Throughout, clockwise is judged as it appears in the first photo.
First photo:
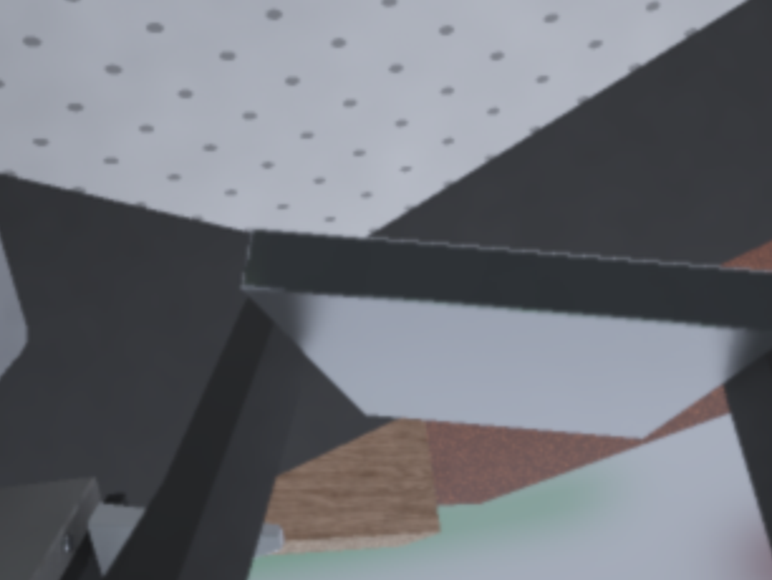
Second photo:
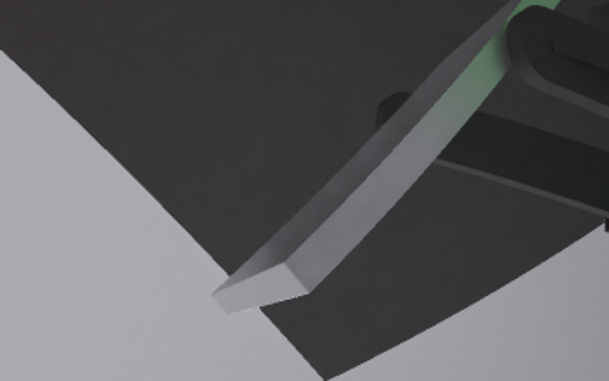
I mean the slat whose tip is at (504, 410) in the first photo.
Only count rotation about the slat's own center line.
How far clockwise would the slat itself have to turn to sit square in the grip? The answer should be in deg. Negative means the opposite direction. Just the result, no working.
-5
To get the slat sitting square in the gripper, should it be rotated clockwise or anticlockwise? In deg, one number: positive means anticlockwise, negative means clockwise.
5
